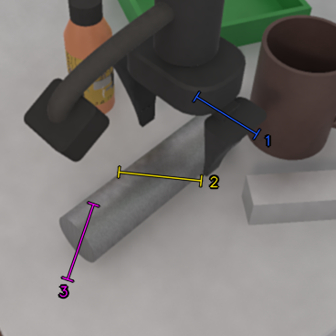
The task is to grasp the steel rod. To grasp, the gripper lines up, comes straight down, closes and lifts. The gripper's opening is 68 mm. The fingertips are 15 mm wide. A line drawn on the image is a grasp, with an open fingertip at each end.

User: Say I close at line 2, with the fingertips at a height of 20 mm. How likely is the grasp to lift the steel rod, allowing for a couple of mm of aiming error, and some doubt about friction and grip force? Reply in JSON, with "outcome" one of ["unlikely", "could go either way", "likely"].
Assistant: {"outcome": "unlikely"}
